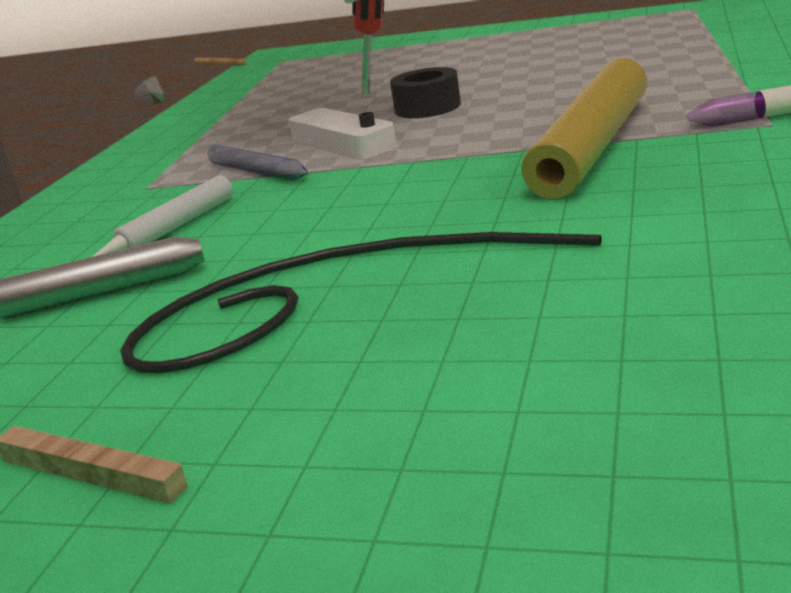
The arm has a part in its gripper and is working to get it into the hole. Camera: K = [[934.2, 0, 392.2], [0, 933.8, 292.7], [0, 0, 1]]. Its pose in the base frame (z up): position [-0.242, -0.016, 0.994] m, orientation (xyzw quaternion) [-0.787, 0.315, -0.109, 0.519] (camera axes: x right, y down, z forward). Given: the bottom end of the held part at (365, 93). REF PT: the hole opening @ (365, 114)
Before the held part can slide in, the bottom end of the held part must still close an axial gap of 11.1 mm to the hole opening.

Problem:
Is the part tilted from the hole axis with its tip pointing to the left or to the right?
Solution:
left
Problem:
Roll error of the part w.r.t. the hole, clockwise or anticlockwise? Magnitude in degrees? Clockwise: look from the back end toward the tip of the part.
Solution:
Unclear from this view: probably between 9° clockwise and 47° anticlockwise. I'd look again from closer, or from another side.
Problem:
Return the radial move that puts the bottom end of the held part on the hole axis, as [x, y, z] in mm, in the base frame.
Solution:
[-2.1, 0.0, 0.0]
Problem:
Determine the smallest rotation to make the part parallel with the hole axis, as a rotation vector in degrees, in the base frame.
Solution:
[-20, 1, 0]
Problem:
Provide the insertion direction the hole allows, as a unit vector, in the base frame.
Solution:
[0.00, 0.00, -1.00]
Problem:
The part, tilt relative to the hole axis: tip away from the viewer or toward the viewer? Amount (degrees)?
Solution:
away, 17°
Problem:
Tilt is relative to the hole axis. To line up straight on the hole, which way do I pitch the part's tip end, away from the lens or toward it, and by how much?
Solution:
Toward the lens, 17°
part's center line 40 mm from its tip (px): (367, 24)
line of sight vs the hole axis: 75°
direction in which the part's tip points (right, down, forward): [-0.05, 0.74, 0.67]
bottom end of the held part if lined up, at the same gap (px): (362, 94)
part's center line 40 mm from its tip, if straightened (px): (352, 18)
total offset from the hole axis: 2.1 mm
